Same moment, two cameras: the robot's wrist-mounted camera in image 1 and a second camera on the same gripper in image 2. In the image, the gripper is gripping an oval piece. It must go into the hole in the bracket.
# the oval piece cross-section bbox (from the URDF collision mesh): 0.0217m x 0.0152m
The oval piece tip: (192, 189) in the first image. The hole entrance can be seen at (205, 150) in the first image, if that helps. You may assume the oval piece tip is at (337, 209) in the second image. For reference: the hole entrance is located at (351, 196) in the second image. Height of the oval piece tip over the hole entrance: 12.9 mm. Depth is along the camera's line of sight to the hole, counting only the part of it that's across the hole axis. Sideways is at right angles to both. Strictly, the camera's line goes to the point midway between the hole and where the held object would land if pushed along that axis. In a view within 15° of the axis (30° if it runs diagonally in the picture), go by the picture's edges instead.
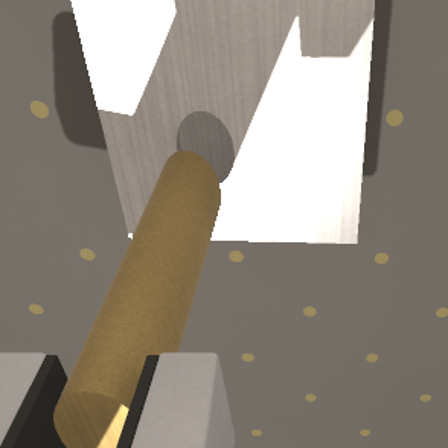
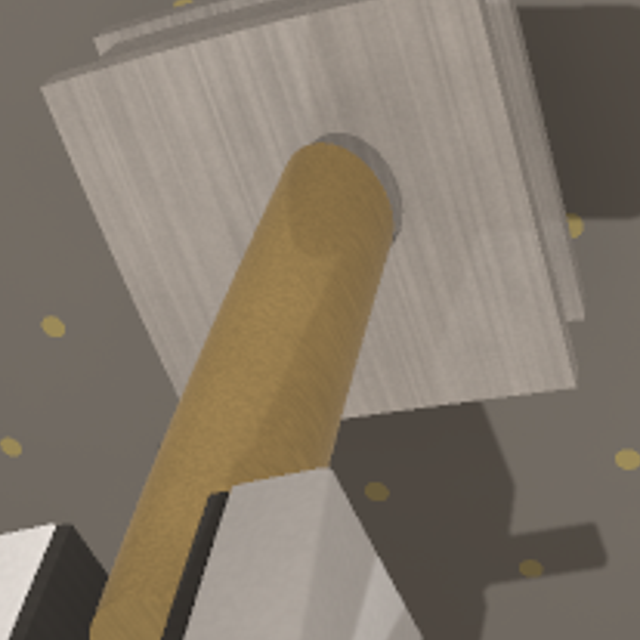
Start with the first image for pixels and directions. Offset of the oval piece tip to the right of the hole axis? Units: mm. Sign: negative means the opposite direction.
-0.9

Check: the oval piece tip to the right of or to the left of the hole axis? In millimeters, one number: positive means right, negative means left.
-0.9

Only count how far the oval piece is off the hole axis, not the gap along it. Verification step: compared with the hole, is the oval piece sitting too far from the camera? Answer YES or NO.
YES

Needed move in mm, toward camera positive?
5.0 mm

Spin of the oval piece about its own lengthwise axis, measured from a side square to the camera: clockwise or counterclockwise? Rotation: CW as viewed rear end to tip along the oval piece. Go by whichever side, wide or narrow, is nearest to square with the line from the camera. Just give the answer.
Counterclockwise

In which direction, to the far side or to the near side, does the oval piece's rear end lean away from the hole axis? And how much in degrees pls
Near side, 1°

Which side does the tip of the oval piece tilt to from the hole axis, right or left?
Right
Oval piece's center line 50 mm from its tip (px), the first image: (148, 310)
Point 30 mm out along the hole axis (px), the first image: (190, 211)
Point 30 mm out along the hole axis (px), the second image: (300, 302)
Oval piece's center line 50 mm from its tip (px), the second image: (254, 440)
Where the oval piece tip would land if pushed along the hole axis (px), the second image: (358, 168)
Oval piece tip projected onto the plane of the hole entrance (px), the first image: (198, 164)
